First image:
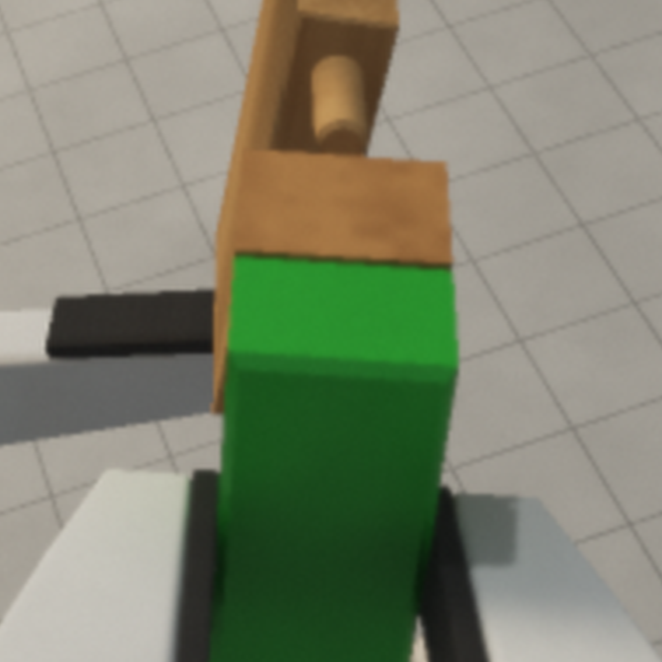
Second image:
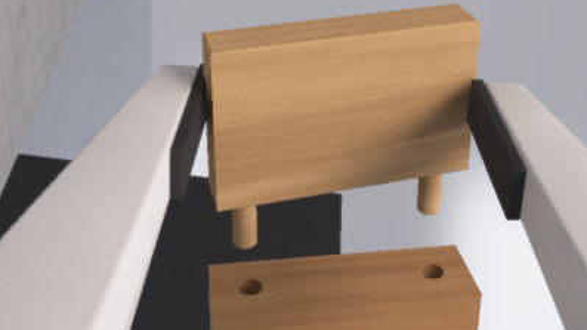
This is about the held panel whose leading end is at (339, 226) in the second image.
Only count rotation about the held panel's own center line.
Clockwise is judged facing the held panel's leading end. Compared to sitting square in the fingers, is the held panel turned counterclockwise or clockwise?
clockwise

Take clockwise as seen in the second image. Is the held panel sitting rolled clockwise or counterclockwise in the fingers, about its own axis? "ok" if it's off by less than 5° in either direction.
counterclockwise

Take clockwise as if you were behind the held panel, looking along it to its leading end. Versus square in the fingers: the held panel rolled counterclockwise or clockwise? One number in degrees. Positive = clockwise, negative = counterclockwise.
-17
